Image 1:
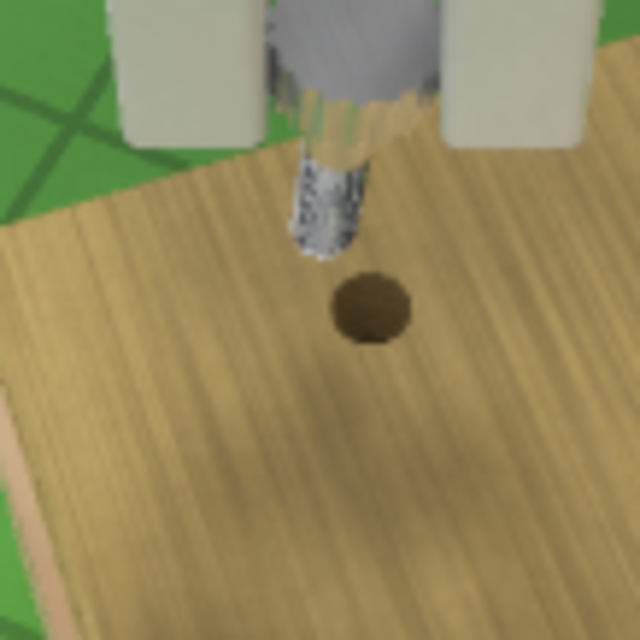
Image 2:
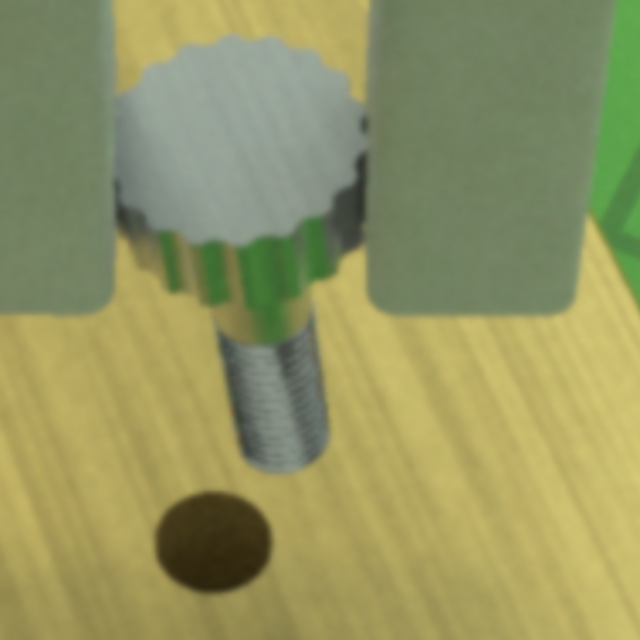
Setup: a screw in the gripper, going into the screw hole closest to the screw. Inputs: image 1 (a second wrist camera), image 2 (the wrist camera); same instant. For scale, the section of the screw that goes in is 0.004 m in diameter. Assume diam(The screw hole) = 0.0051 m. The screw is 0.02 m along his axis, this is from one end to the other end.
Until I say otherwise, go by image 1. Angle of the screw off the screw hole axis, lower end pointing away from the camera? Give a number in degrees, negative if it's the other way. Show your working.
If it were straight, the screw would be seen about 32° from end-on
It's seen about 32° from end-on
Its top leans 32 - 32 = 0°
Answer: 0
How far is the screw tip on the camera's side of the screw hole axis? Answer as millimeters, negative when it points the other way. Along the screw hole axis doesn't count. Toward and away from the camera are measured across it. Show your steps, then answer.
Image 1: lower end at [323, 230], screw hole at [370, 308]
Image 2: lower end at [283, 435], screw hole at [213, 542]
Let g be the gap along the axis, d the offset away from image 1's camera, and s the offset to the right in image 1
s ≈ -2.9 mm
In image 1 it looks 4.4 mm out along the axis: 0.5 g + 0.86 d + 0.02 s = 4.4
In image 2 it looks 4.3 mm out along the axis: 0.52 g - 0.86 d + 0.01 s = 4.3
Solving: g = 8.6 mm, d = 0.2 mm
Answer: -0.2
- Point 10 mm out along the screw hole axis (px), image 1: [372, 221]
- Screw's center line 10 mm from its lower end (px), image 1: [339, 134]
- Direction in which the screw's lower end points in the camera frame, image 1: [-0.11, 0.58, 0.81]
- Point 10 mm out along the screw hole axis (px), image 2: [212, 412]
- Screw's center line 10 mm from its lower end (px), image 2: [260, 293]
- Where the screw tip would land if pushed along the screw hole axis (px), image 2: [281, 546]
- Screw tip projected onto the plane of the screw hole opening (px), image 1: [324, 305]
